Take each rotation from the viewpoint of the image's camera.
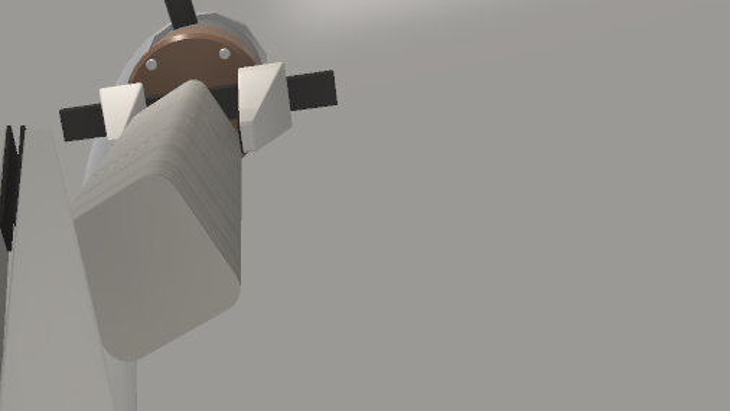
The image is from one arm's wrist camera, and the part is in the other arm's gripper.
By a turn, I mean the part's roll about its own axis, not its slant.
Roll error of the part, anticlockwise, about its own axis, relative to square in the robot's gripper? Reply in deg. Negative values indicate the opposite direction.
25
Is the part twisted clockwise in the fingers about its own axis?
No
